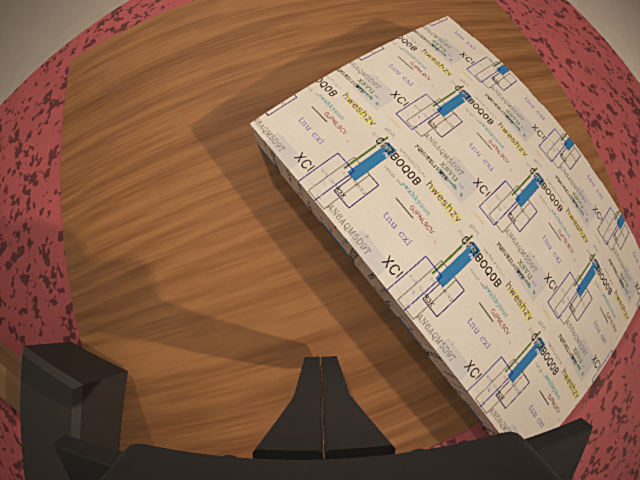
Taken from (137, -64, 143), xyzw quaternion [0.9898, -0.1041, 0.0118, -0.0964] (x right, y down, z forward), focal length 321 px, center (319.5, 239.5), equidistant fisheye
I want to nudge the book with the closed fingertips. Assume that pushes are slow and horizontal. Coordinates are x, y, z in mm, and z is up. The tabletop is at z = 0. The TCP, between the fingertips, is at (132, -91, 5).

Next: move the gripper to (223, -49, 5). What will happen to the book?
It slides along with almost no turn.
